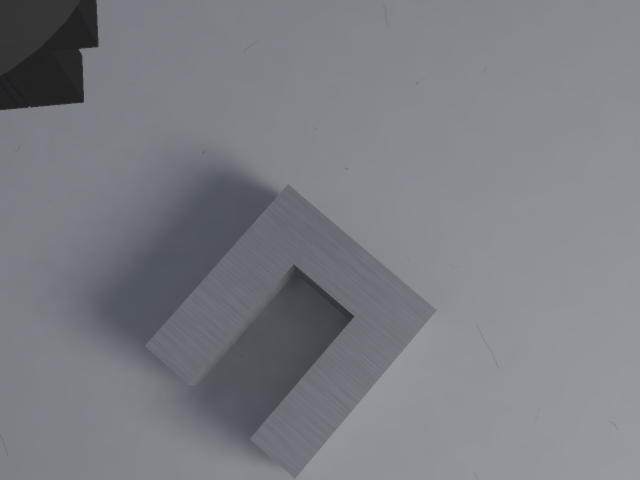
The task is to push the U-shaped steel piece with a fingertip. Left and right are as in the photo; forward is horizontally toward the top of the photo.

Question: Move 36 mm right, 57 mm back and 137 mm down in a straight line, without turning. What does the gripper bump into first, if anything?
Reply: The U-shaped steel piece
